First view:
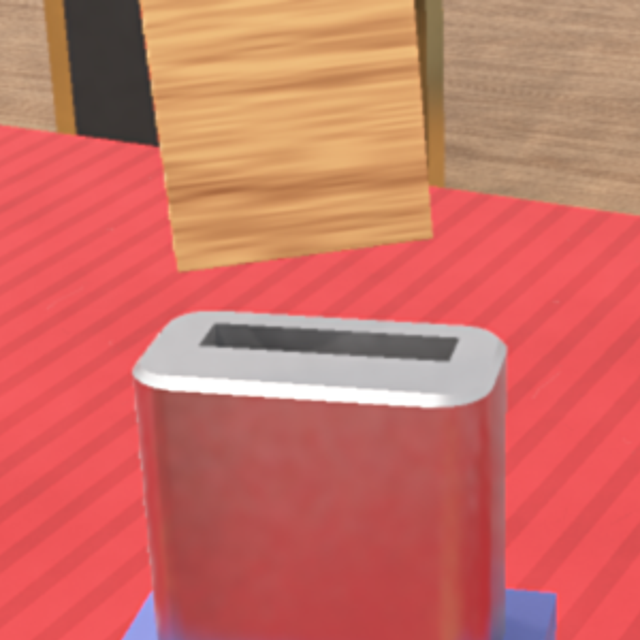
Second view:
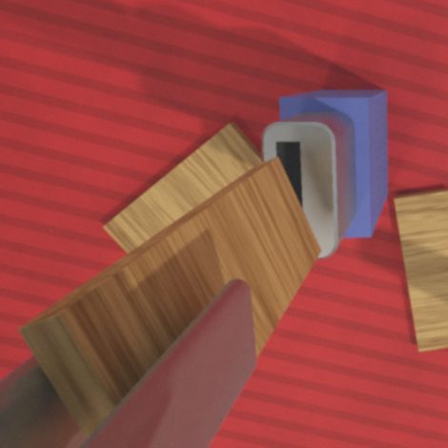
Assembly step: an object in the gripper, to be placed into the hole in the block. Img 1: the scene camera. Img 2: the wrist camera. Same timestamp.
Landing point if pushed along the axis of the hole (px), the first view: (308, 352)
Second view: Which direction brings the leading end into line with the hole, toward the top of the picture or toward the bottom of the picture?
Up
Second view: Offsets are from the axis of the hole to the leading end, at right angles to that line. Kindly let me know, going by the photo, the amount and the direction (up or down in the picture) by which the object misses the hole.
Down, 1.9 mm
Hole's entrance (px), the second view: (290, 191)
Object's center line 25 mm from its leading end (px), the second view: (263, 238)
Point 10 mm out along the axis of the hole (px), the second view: (281, 198)
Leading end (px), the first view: (303, 248)
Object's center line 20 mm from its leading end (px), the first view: (286, 94)
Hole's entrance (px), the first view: (329, 341)
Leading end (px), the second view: (290, 208)
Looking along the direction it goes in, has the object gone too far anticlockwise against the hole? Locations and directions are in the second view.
Yes
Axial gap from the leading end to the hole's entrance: 14.6 mm
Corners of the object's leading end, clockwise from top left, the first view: (175, 257), (423, 224), (432, 239), (178, 273)
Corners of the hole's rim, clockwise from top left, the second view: (275, 141), (300, 141), (304, 240), (280, 240)
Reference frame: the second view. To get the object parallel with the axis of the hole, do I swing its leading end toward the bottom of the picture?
Yes
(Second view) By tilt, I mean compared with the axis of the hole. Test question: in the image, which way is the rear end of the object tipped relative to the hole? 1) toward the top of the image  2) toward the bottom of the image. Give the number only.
2
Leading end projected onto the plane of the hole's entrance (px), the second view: (302, 197)
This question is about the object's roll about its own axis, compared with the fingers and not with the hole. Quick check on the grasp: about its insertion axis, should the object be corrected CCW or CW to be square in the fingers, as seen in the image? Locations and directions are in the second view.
CW
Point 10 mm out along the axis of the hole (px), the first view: (326, 271)
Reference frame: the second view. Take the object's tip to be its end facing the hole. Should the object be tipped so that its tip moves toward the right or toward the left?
Its tip should move toward the left.
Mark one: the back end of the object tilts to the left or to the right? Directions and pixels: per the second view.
left
